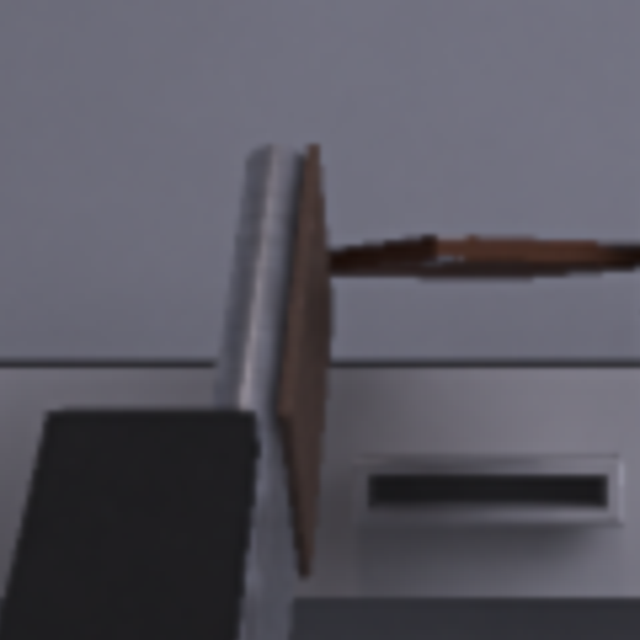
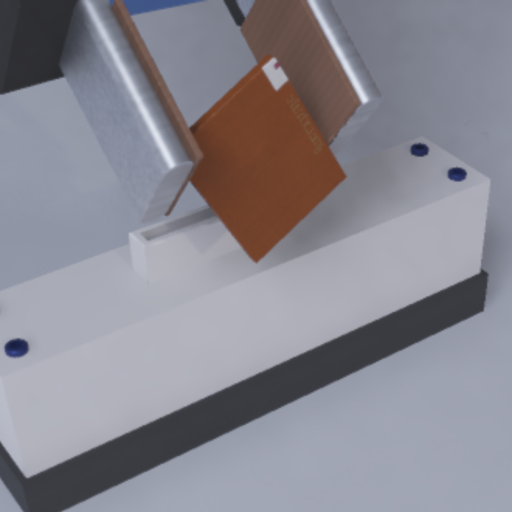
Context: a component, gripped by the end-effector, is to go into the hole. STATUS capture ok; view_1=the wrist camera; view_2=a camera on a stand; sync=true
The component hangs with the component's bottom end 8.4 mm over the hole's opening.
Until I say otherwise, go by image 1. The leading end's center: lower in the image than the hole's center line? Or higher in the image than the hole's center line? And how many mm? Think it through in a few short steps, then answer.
Leading end at (399, 267), hole at (488, 492)
Gap along the axis ≈ 8.4 mm
Pushed straight in, it lands at (403, 273)
Its miss has a component of 218.8 px toward the top of the picture
Scale that way ≈ 9.54 px/mm
Offset = 218.8 / 9.54 = 22.9 mm
=> Higher, 22.9 mm

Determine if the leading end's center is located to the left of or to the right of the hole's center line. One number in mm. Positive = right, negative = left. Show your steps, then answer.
Leading end at (399, 267), hole at (488, 492)
Gap along the axis ≈ 8.4 mm
Pushed straight in, it lands at (403, 273)
Its miss has a component of 85.9 px left
Scale that way ≈ 9.39 px/mm
Offset = 85.9 / 9.39 = 9.1 mm
=> -9.1

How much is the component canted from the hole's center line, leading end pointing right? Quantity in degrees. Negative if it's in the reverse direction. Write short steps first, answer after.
Leading end at (399, 267)
30 mm back along its center line: (547, 252)
If it were straight, that would be at (382, 242)
The difference has a component of 164.2 px right
At about 11.43 px/mm, that's 164.2 / 11.43 = 14.4 mm
Its rear end leans asin(14.4 / 30) = 29° that way, so its leading end points left
=> -29

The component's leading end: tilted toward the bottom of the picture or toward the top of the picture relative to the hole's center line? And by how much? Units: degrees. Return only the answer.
Up, 1°

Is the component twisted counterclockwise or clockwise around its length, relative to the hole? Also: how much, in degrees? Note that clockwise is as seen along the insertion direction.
0°

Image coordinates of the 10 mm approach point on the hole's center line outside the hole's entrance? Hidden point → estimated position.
(488, 497)

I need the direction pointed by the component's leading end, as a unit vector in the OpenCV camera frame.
[-0.48, 0.15, 0.87]

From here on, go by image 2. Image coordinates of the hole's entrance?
(198, 216)

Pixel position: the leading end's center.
(299, 218)

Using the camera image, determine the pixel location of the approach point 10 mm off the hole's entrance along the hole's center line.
(195, 174)

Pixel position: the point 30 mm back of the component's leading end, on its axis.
(225, 111)

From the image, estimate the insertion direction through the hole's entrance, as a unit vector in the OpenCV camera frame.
[-0.01, 0.75, 0.66]

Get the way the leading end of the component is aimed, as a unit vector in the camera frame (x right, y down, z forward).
[0.39, 0.49, 0.78]

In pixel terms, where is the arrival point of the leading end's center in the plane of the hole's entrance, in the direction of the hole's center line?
(299, 254)

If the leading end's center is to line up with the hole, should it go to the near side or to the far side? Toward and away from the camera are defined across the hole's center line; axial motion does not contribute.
Far side
